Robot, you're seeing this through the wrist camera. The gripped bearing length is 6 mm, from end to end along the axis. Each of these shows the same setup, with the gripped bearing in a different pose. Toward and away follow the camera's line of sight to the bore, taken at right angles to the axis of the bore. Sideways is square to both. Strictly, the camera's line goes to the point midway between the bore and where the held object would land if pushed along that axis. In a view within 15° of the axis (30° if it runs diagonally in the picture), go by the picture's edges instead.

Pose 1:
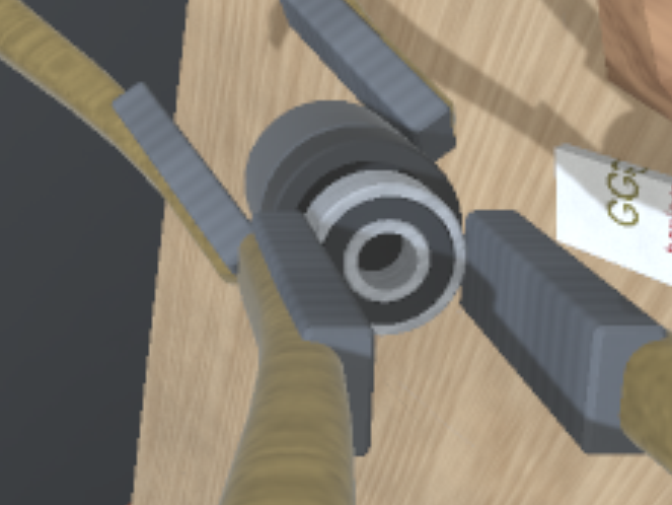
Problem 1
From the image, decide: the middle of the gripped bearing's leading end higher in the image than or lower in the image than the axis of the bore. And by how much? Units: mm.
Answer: 0 mm
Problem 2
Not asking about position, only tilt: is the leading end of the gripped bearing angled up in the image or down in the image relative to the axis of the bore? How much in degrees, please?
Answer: 0°
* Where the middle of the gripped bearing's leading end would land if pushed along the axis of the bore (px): [366, 233]
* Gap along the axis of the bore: 4 mm

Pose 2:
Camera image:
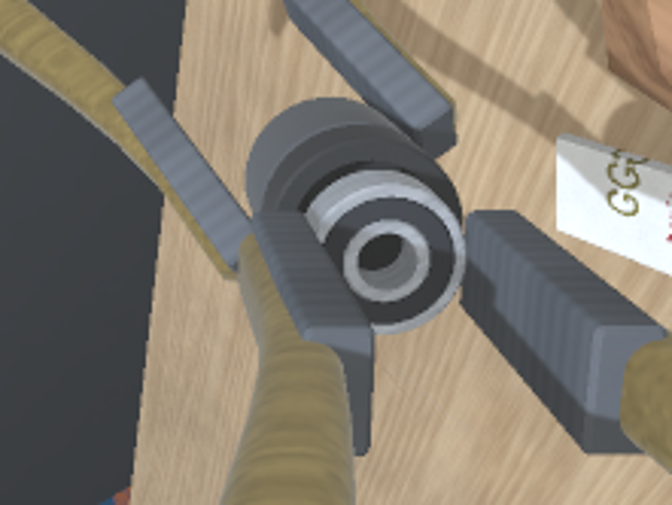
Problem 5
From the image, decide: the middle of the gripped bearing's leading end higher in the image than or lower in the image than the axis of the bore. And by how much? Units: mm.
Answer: 0 mm
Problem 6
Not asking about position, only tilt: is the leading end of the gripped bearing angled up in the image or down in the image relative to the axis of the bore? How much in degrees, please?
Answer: 0°
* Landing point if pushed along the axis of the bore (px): [367, 233]
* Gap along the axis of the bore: 3 mm

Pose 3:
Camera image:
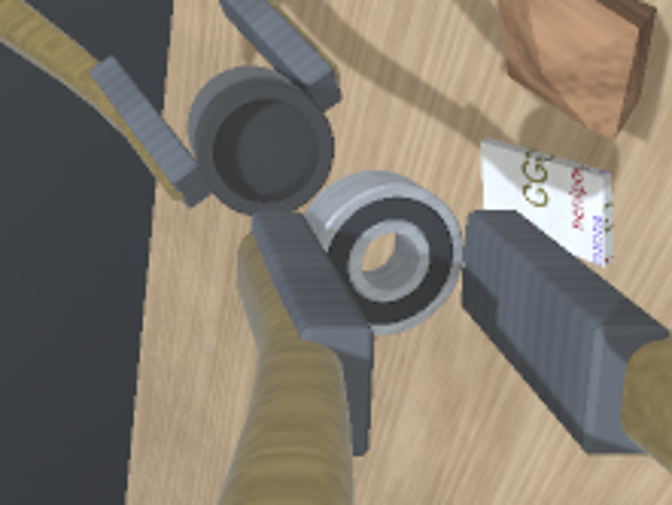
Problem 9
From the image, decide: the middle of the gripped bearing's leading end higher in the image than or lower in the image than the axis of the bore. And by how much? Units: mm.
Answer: Higher, 1 mm
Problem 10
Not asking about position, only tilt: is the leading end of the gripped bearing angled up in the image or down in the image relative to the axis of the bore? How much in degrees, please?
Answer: Up, 3°
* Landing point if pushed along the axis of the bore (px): [287, 147]
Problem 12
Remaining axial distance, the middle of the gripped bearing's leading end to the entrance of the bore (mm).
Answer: Hard to tell when looking along the axis: probably 50 to 68 mm. A look from the side would help.

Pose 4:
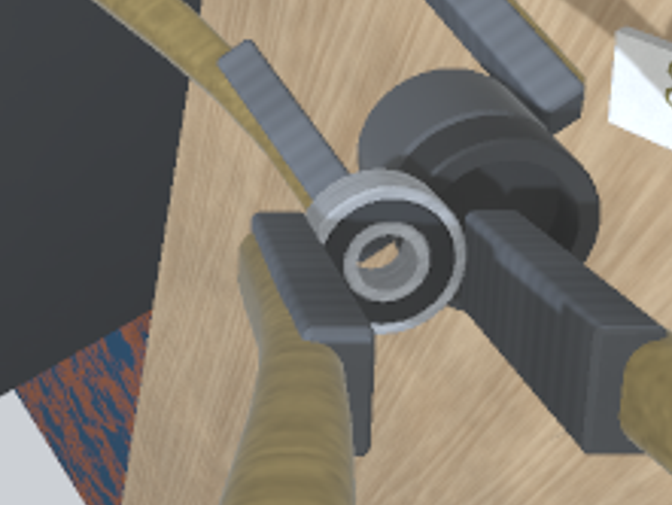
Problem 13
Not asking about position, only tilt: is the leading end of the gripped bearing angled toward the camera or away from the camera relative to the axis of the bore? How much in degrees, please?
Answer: Away, 5°
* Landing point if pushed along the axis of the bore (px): [371, 237]
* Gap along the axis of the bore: 1 mm
